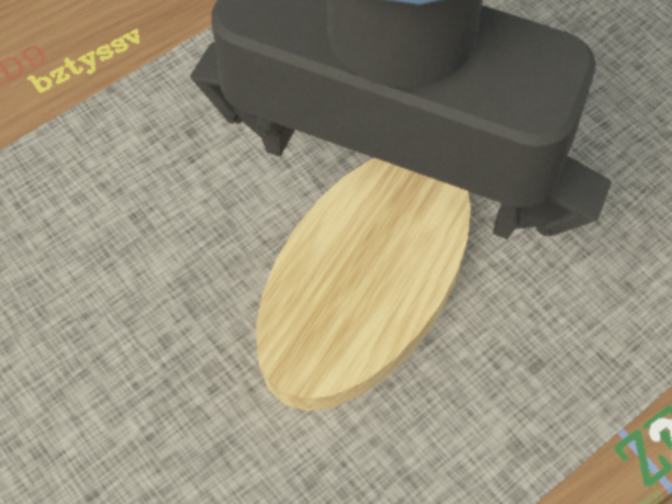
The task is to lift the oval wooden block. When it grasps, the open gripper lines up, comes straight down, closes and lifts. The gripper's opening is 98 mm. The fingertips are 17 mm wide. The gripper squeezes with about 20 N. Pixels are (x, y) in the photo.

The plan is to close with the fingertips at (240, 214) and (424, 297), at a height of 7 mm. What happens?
A finger hits the oval wooden block on the way in.
